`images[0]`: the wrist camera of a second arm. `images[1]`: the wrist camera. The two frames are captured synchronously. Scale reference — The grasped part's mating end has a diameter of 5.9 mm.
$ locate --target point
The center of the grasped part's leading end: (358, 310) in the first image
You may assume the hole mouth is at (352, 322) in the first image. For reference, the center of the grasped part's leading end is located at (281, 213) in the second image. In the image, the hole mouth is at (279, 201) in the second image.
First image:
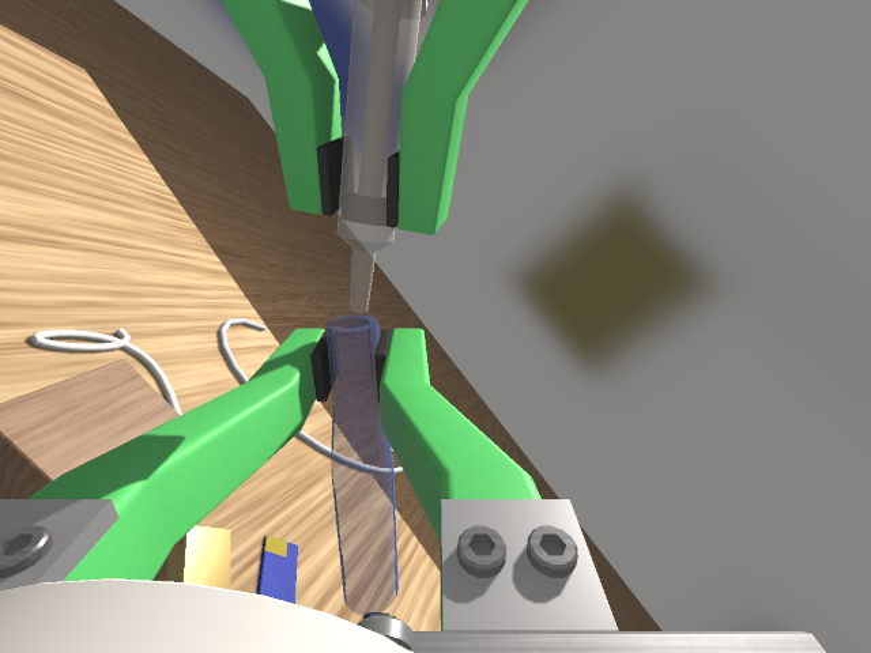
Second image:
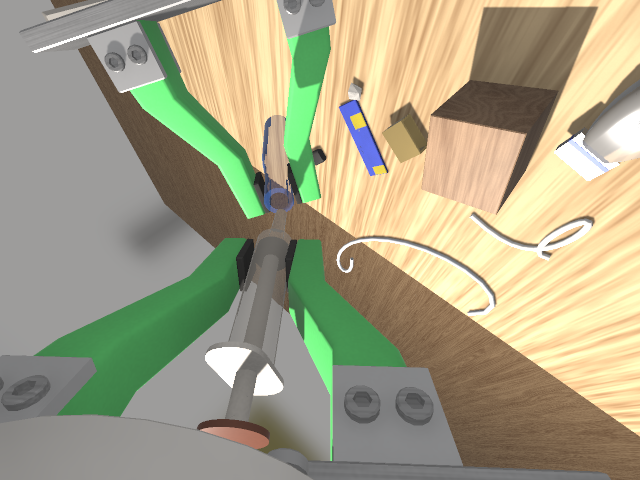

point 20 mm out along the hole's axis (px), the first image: (346, 243)
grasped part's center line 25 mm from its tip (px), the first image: (367, 213)
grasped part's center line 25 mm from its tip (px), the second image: (272, 252)
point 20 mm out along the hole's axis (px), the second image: (279, 228)
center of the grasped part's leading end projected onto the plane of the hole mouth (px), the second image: (281, 211)
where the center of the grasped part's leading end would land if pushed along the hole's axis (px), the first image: (359, 316)
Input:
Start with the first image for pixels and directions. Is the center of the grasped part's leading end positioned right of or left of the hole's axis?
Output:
right
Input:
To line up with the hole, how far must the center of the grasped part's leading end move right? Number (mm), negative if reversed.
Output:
-2
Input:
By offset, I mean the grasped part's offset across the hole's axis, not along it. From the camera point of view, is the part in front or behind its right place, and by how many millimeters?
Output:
Behind, 5 mm
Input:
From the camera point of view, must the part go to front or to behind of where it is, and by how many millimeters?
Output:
To front, 5 mm
